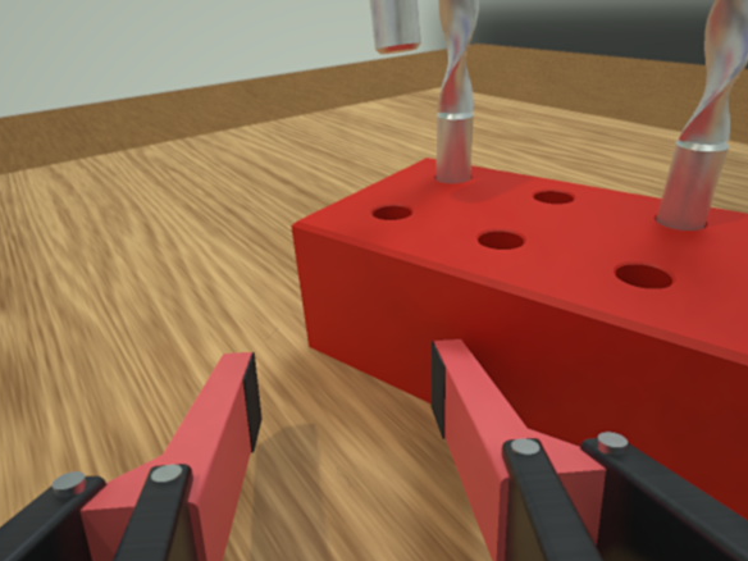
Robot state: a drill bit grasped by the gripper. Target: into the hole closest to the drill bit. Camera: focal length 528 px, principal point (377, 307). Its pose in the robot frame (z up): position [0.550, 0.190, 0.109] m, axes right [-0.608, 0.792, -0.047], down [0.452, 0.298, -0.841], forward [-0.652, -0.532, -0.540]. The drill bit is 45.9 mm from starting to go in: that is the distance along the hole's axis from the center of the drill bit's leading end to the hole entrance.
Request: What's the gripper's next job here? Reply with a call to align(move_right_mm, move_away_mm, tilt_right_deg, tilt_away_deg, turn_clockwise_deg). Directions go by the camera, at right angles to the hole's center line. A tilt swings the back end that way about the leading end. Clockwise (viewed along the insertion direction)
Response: align(-3.2, 0.3, 5, -11, 0)
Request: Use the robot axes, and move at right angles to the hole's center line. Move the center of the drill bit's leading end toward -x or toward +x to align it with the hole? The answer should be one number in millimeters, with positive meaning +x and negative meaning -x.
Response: 1.7
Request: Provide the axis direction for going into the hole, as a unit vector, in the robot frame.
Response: [0.00, 0.00, -1.00]
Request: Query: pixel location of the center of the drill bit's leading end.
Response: (398, 51)
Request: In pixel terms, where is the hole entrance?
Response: (392, 211)
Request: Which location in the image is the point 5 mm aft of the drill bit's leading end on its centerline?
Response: (396, 31)
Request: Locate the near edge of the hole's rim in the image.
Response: (392, 219)
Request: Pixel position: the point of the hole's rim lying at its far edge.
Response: (392, 204)
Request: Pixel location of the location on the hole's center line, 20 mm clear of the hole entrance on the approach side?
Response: (389, 148)
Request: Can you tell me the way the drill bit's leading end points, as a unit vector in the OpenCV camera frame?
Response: [0.12, 0.92, 0.37]
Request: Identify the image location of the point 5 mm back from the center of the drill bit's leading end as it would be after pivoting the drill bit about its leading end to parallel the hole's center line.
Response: (398, 30)
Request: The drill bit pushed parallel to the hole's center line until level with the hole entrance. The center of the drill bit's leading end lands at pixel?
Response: (402, 211)
